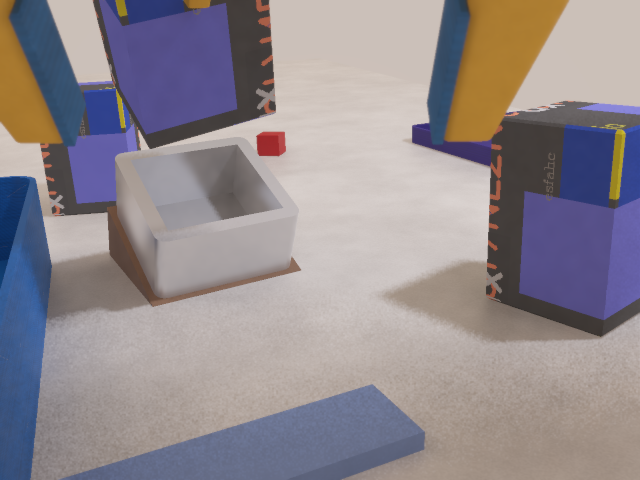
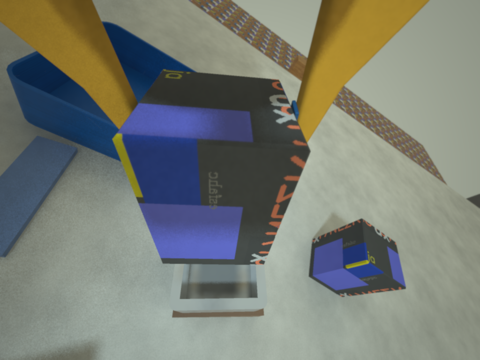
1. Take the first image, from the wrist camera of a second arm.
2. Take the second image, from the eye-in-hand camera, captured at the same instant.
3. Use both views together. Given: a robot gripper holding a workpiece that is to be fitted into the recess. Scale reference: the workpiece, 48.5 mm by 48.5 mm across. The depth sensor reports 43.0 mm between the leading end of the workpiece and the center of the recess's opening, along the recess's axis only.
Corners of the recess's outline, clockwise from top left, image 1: x=130, y=160, x=237, y=144, x=283, y=207, x=168, y=230
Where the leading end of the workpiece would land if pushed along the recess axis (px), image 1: x=188, y=190
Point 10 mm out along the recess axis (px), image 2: x=220, y=254
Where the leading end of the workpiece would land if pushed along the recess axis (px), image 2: x=217, y=246
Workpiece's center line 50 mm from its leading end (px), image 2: x=218, y=152
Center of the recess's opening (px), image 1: x=205, y=183

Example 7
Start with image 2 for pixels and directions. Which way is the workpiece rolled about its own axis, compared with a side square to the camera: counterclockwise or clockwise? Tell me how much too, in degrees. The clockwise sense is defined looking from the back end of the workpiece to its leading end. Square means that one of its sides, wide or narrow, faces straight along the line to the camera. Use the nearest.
Clockwise, 2°
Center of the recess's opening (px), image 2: x=220, y=258
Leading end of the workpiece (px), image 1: x=192, y=99
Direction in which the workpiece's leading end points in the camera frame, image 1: [0.01, 0.72, 0.69]

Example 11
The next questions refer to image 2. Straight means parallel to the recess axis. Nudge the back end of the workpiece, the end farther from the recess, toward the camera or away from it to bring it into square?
Toward the camera
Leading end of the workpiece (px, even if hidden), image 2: x=216, y=222

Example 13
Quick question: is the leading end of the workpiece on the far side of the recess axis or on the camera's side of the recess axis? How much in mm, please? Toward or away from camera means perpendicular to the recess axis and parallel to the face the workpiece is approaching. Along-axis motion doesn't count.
Far side, 9 mm

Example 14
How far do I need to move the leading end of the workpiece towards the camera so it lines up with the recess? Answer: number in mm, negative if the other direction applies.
9
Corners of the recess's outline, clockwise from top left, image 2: x=189, y=224, x=253, y=225, x=257, y=297, x=179, y=299

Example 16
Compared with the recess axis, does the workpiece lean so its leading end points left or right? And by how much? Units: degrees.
Left, 1°
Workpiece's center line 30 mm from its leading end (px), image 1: x=181, y=26

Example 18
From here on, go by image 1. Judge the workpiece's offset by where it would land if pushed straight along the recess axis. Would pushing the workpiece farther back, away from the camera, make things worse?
No

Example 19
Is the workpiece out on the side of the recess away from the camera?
No

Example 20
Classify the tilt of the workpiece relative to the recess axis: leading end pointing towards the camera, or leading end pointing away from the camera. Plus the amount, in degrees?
Away, 3°

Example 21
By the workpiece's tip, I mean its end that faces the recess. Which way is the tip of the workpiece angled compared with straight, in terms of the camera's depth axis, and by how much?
Away from the camera, 3°
